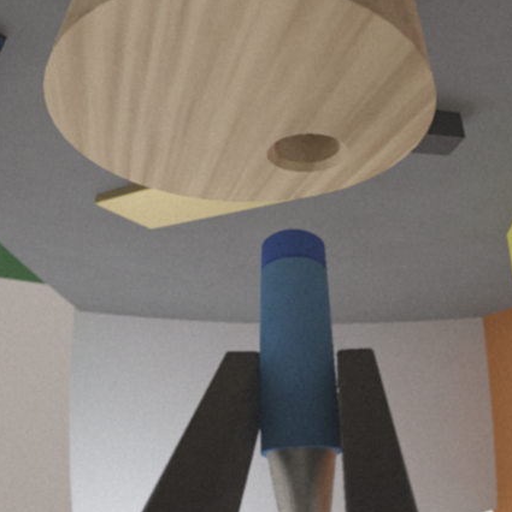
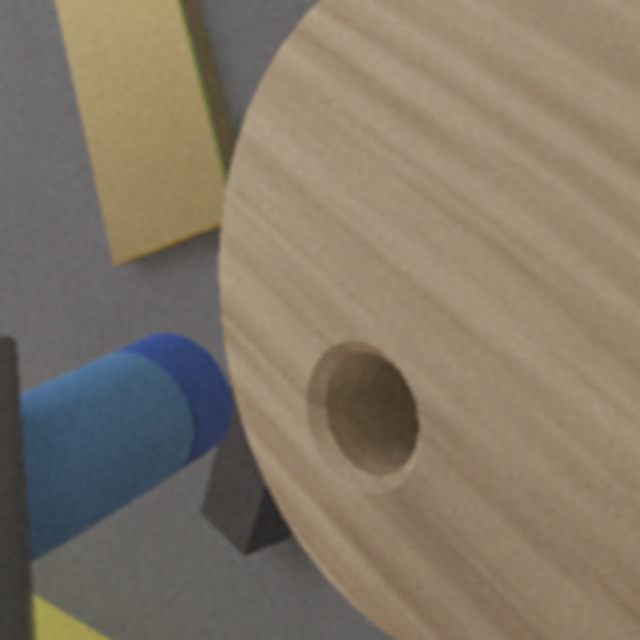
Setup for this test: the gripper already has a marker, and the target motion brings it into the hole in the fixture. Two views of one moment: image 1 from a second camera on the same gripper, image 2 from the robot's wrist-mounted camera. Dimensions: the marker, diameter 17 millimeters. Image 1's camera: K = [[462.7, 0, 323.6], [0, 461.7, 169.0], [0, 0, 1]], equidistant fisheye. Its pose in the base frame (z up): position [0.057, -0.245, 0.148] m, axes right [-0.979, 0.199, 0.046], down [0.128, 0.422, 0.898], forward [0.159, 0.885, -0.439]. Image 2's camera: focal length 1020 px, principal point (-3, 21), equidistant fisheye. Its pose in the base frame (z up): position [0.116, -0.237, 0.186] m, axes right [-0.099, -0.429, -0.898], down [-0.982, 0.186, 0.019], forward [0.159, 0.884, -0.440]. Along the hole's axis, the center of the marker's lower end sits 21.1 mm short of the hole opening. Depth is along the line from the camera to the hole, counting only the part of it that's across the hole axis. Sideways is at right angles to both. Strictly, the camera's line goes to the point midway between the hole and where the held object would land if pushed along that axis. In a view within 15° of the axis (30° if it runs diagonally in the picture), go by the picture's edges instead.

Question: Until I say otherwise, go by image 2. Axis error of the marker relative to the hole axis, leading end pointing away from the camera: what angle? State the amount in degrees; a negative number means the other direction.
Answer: 17
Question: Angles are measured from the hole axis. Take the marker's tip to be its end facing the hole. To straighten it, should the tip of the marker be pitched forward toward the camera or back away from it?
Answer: The tip should be pitched forward toward the camera.
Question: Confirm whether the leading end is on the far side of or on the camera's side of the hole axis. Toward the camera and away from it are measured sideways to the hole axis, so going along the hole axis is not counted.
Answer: Far side
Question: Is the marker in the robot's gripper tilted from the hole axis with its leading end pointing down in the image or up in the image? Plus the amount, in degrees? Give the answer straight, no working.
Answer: 11 degrees up
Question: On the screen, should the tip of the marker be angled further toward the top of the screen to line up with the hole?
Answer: No
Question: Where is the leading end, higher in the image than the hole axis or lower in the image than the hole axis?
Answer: Higher
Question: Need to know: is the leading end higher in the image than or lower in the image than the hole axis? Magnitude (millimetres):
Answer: 10 mm higher
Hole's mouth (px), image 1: (307, 154)
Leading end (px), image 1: (293, 246)
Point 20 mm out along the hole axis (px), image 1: (310, 226)
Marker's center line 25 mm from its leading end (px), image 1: (295, 330)
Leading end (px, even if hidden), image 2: (179, 393)
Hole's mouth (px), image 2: (360, 418)
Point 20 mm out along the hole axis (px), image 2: (244, 458)
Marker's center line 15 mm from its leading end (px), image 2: (106, 433)
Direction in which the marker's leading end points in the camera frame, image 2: [0.69, -0.05, 0.72]
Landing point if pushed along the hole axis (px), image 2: (301, 359)
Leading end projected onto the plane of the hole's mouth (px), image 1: (291, 175)
